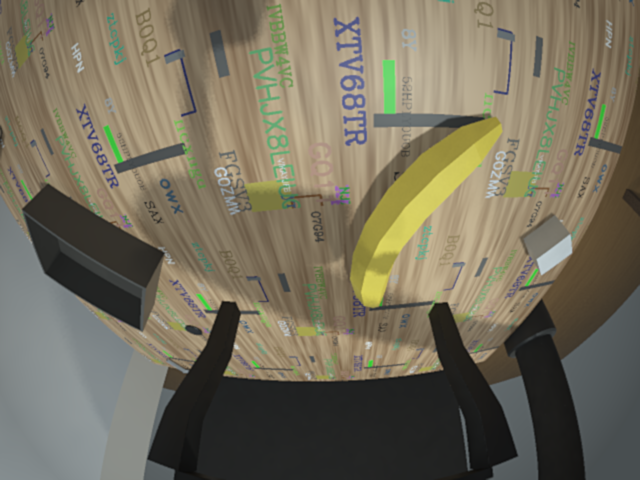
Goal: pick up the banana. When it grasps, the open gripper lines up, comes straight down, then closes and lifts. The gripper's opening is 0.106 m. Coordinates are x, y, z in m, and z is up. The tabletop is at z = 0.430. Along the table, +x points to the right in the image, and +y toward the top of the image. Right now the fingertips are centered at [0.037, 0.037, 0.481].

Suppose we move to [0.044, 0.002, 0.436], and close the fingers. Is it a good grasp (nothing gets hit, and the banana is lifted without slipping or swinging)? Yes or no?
Yes

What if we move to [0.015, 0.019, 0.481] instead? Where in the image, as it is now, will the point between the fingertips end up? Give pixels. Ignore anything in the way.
[296, 326]

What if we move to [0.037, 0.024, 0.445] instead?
[333, 275]

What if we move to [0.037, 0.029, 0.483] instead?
[335, 322]

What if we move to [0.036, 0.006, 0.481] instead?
[331, 337]
